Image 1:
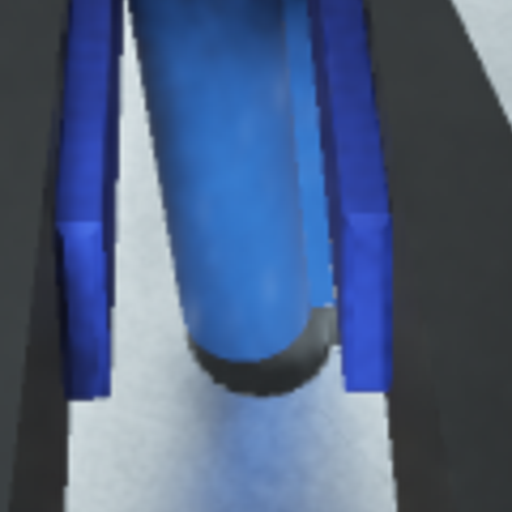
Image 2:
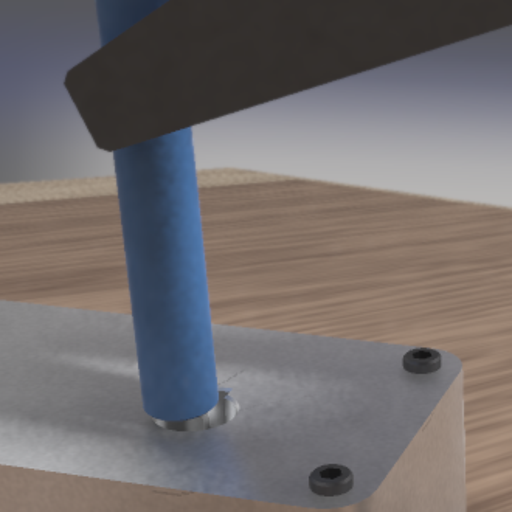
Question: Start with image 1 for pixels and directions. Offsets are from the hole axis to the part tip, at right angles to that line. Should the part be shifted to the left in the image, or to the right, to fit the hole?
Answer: It should be shifted to the right.
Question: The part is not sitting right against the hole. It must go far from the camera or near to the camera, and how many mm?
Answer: Near to the camera, by 1.4 mm.
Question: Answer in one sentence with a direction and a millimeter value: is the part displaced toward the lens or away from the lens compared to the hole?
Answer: It is displaced 1.4 mm away from the lens.
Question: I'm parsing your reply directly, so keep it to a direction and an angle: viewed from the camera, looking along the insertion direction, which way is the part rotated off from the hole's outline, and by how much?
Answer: counterclockwise 2.5°
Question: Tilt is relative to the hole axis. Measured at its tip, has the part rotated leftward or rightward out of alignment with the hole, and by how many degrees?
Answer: Rightward, 2.7°
